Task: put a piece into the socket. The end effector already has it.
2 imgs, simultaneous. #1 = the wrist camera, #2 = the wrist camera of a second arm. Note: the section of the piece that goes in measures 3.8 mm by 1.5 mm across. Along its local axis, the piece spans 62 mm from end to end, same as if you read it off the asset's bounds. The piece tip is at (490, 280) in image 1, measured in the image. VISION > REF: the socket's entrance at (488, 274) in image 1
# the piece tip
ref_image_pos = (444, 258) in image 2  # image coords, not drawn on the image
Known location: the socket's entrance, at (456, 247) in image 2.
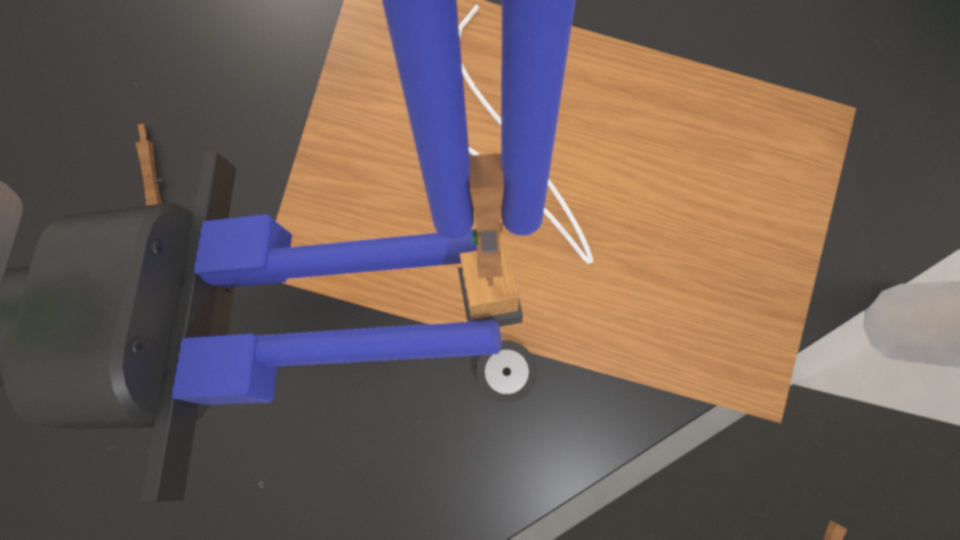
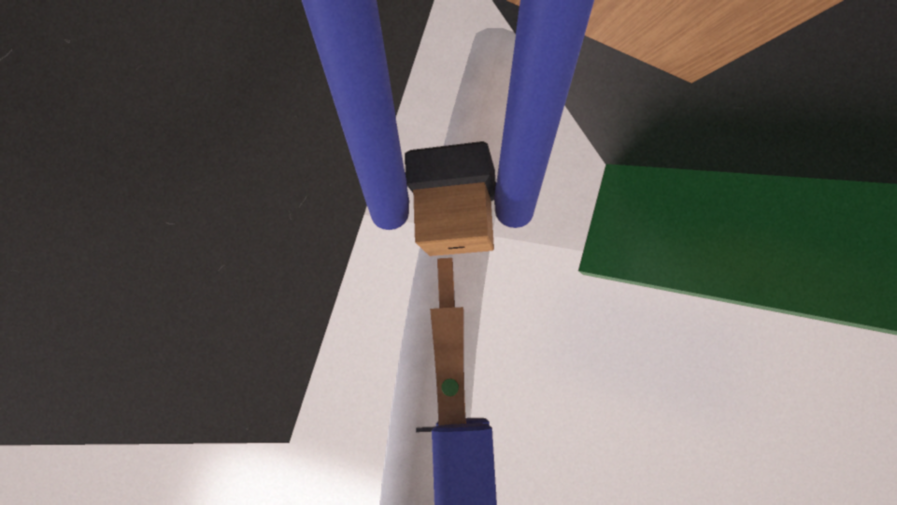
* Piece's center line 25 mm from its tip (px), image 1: (488, 246)
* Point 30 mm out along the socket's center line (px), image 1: (487, 231)
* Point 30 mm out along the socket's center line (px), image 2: (462, 371)
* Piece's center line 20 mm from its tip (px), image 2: (448, 340)
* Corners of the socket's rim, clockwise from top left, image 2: (447, 247), (464, 246), (465, 247), (448, 249)
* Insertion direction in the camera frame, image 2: [-0.04, -0.97, 0.23]
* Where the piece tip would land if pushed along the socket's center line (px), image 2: (444, 248)
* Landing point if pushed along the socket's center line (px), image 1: (490, 283)

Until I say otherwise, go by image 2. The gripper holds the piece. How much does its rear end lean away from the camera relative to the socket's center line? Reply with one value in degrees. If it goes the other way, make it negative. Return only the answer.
0.0

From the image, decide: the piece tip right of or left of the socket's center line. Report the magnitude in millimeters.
3.0 mm left
